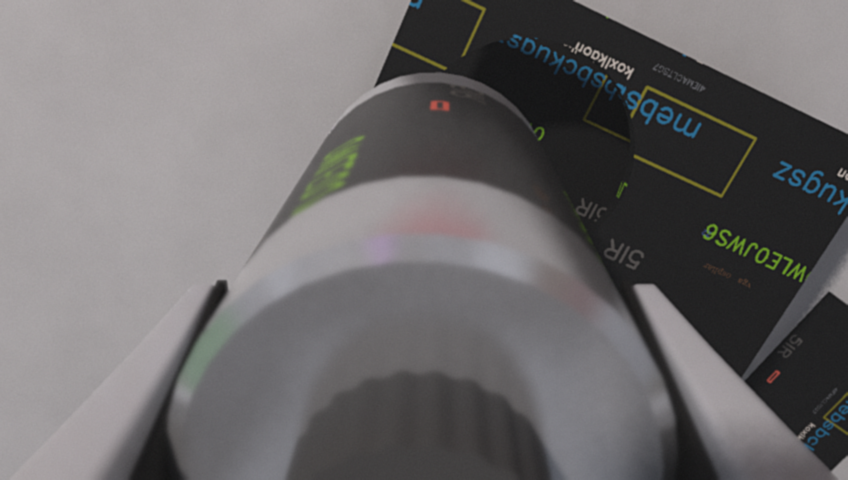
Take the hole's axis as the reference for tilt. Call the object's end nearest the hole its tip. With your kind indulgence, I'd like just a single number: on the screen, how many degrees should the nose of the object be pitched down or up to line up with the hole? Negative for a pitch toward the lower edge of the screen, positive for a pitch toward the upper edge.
-2°

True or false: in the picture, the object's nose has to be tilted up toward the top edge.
False

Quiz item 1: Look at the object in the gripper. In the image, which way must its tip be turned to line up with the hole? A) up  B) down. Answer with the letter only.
B

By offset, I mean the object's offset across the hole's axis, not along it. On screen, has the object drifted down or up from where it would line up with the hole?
Down

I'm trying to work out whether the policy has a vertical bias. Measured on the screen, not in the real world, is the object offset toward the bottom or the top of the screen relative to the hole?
Bottom

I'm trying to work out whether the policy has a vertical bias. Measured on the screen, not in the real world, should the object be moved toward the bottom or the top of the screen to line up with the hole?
Top

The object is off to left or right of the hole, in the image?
Left
